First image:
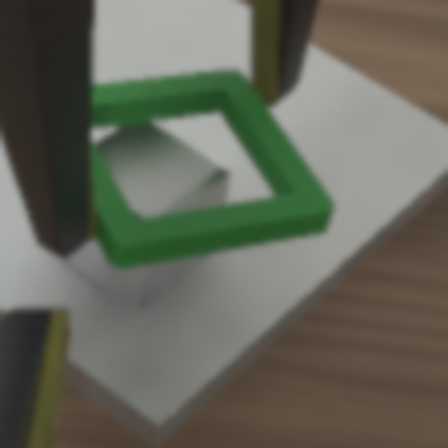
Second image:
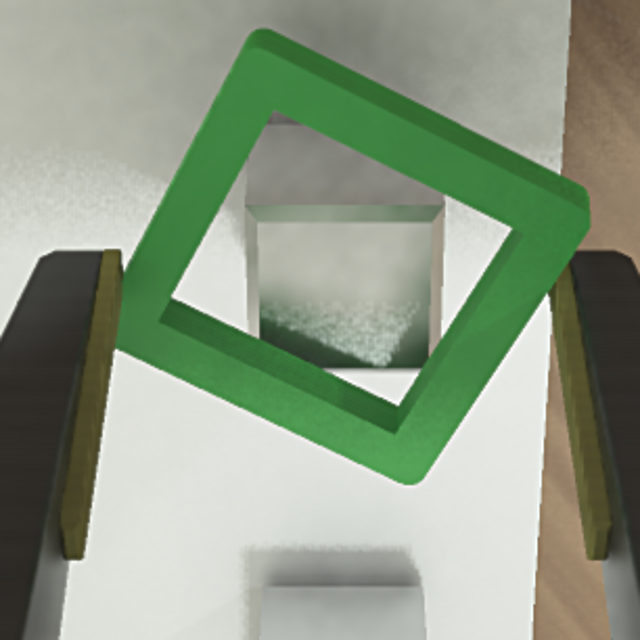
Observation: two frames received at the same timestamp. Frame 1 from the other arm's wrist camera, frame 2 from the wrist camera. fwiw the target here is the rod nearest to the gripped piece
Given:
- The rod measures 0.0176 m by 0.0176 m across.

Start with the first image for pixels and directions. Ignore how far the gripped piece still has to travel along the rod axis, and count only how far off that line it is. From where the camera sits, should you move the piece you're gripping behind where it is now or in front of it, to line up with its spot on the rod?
Behind
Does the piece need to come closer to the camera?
No.
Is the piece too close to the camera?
Yes.
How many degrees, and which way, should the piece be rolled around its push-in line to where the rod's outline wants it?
27° counterclockwise.
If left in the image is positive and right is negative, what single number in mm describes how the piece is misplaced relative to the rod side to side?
-5 mm
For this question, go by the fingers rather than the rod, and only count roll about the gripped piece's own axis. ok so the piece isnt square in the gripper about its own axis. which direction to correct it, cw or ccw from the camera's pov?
ccw
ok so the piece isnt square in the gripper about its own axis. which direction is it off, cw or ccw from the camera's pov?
cw
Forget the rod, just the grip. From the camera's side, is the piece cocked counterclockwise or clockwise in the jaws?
clockwise
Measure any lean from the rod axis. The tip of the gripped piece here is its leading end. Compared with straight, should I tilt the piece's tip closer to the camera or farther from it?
Farther from the camera.
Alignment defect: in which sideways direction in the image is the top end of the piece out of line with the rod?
Right
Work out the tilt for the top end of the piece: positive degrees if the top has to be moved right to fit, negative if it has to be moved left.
-4°
